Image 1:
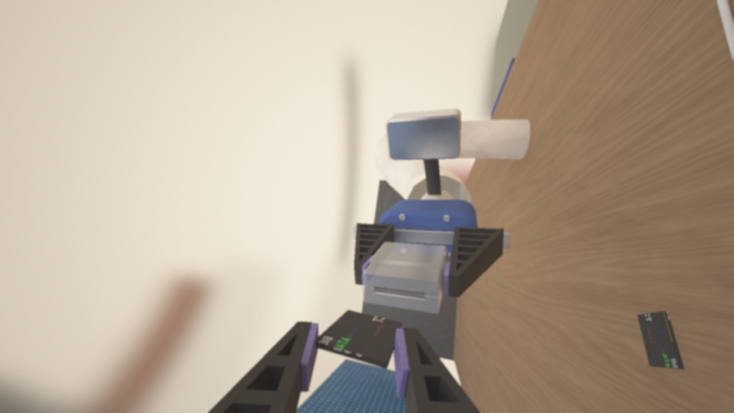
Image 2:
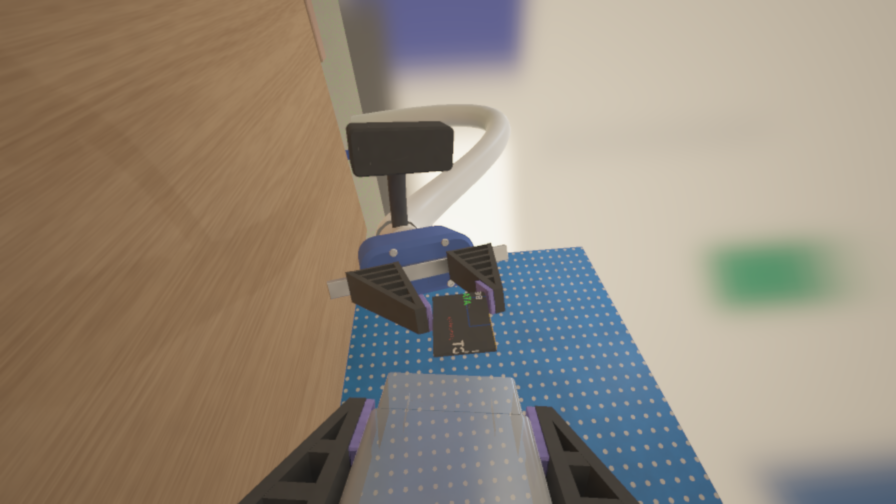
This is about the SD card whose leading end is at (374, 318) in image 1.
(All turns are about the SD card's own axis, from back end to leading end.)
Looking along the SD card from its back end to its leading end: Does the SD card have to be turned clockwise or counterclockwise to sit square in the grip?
Counterclockwise

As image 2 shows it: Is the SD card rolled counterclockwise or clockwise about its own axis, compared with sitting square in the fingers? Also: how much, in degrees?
4.0° counterclockwise

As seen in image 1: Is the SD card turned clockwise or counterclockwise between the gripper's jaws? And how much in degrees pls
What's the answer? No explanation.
4.0° clockwise

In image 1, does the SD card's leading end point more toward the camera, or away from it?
Away
